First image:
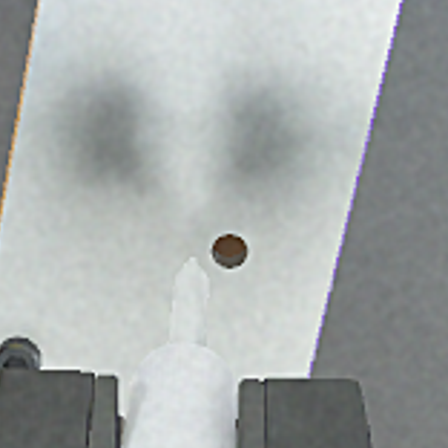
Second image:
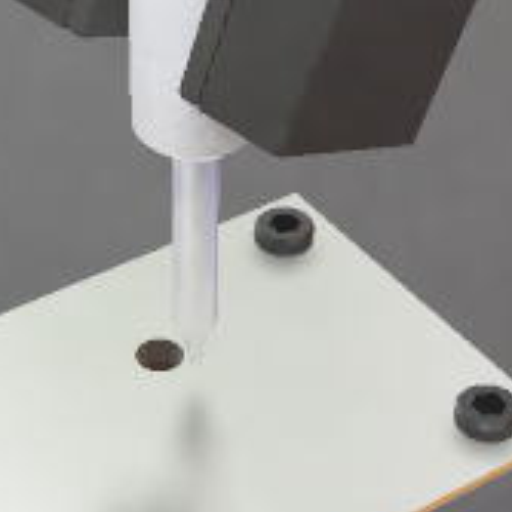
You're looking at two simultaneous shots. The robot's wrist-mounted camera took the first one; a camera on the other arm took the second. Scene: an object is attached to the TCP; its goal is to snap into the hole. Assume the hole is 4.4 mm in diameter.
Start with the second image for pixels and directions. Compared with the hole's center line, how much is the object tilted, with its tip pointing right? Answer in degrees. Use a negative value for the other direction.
1
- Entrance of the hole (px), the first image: [229, 251]
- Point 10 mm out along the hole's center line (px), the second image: [159, 269]
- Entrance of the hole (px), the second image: [159, 355]
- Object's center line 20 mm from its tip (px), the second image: [195, 191]
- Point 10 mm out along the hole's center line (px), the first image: [232, 295]
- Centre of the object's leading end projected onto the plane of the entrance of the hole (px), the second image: [195, 378]
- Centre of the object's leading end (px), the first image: [193, 259]
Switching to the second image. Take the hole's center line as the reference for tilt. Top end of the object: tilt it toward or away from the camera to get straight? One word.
away
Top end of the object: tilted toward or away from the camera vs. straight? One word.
toward
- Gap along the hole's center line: 1.7 mm
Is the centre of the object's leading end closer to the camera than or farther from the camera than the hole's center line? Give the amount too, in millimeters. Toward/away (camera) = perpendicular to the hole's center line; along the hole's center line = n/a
3.0 mm closer
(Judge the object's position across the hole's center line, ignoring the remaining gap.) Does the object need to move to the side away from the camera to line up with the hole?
Yes
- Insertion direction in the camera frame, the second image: [-0.01, 0.77, 0.64]
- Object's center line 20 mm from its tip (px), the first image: [186, 349]
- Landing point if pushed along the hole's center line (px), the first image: [193, 251]
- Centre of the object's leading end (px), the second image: [195, 363]
